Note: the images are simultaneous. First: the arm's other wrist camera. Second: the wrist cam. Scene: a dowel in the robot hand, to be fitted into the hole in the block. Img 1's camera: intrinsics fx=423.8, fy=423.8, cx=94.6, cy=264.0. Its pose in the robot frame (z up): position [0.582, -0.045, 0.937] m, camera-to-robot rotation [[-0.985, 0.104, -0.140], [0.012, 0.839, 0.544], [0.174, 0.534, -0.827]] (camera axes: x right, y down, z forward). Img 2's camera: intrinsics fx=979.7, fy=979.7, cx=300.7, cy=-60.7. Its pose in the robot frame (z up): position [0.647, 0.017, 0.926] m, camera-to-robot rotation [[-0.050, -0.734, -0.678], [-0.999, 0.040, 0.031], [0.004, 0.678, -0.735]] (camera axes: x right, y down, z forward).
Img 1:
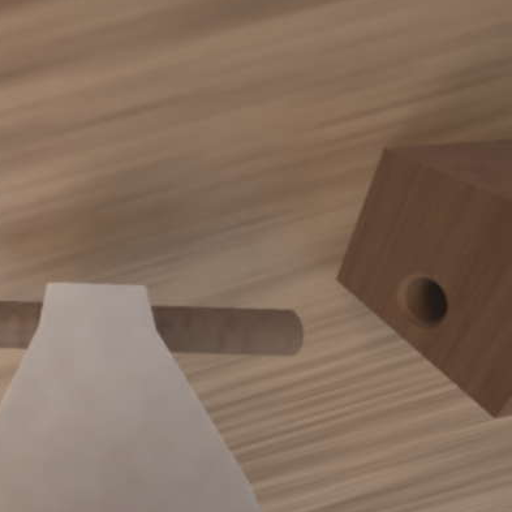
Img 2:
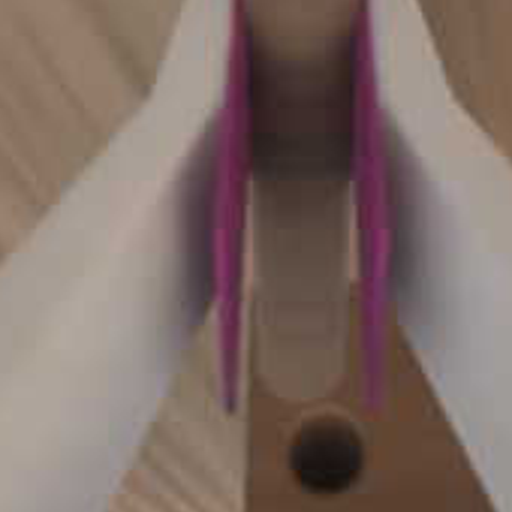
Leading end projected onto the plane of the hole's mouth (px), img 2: (312, 469)
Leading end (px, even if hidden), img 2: (301, 365)

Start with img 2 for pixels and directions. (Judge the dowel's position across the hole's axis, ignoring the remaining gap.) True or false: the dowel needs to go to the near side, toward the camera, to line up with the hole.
False

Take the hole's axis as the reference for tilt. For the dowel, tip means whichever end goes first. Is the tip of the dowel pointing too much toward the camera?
Yes

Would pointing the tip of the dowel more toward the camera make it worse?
Yes
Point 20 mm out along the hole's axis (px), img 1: (348, 310)
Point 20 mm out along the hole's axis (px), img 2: (321, 394)
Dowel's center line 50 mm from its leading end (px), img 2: (301, 56)
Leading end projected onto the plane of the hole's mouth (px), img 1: (427, 314)

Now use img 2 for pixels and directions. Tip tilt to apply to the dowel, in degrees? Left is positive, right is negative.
-4°
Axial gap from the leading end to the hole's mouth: 35.8 mm
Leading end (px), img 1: (293, 332)

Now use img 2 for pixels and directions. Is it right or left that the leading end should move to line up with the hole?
Right
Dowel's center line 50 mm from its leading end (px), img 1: (79, 326)
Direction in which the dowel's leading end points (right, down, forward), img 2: [0.00, 0.84, 0.54]
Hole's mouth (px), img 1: (421, 300)
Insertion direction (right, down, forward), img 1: [0.98, -0.10, 0.14]
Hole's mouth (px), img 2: (326, 449)
